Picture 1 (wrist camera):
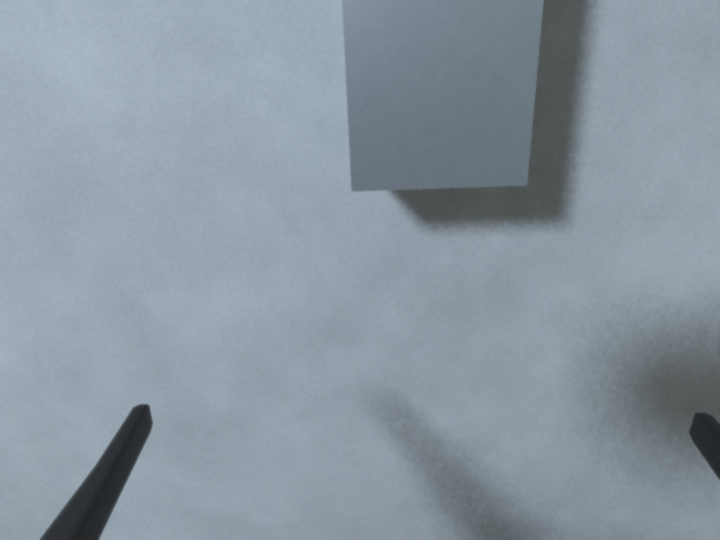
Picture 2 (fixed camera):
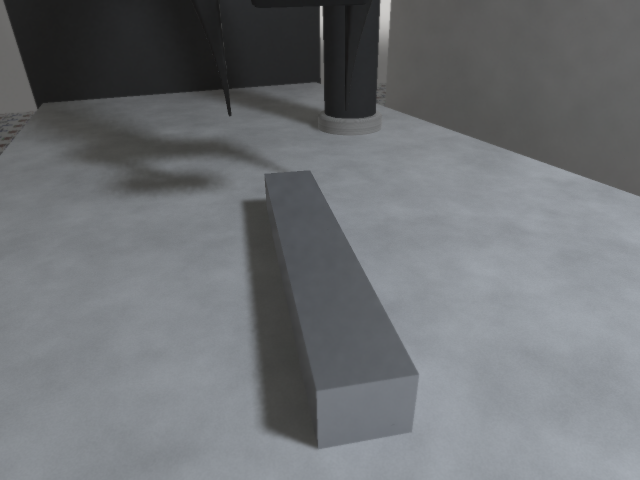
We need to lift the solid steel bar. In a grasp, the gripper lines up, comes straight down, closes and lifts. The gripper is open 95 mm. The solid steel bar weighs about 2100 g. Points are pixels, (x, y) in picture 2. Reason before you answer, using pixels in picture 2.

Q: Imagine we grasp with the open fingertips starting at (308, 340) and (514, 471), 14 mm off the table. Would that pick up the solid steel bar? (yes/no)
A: Way in: a finger hits the solid steel bar at (304, 313).
Answer: no
